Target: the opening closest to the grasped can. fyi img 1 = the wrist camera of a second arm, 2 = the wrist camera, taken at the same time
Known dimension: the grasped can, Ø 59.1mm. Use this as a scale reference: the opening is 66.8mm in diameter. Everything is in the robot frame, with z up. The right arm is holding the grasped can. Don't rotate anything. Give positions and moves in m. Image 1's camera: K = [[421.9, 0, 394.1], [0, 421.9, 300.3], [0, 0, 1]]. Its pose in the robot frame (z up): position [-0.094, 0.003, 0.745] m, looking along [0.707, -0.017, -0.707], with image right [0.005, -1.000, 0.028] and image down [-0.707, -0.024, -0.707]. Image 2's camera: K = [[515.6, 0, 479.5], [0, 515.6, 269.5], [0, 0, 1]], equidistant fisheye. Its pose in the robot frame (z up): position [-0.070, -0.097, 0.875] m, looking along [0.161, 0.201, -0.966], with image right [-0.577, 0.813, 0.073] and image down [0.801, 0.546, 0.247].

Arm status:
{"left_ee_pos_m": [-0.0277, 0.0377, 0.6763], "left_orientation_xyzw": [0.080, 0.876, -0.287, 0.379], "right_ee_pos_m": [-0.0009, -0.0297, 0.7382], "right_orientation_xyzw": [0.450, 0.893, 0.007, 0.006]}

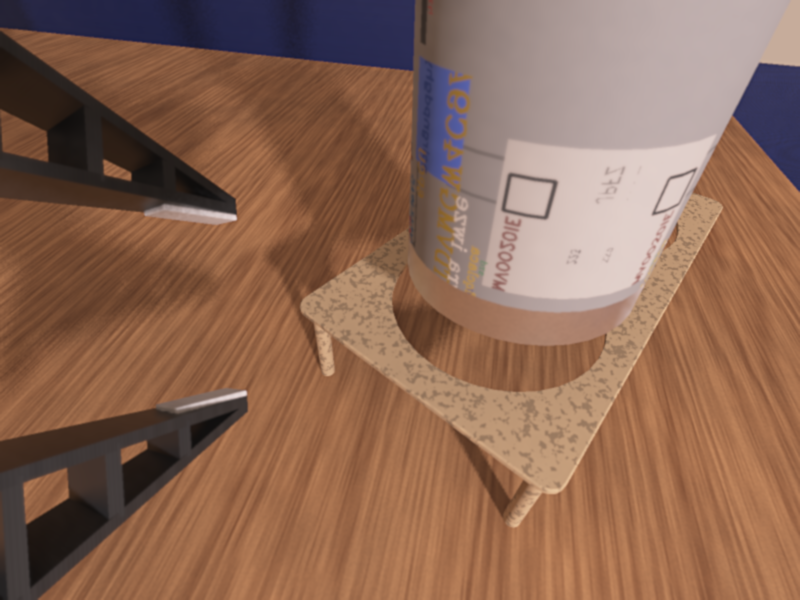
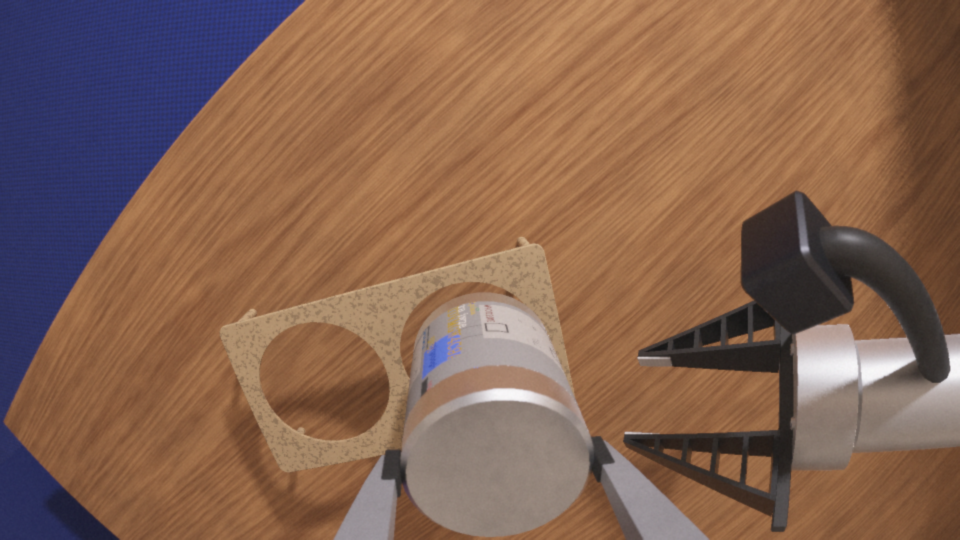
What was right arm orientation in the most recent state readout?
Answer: [0.450, 0.893, 0.007, 0.006]

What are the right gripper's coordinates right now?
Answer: [-0.0009, -0.0297, 0.7382]
